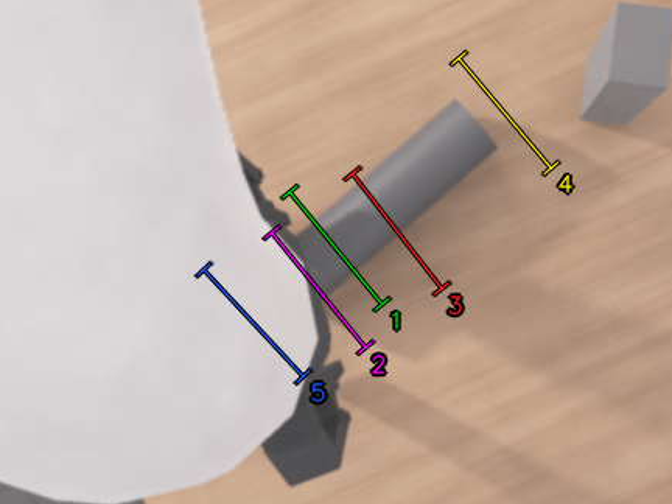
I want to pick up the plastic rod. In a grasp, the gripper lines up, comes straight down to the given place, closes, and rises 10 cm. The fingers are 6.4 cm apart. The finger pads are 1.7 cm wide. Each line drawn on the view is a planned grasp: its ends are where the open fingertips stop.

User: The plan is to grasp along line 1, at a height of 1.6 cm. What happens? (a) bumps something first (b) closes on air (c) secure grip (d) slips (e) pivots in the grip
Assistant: c
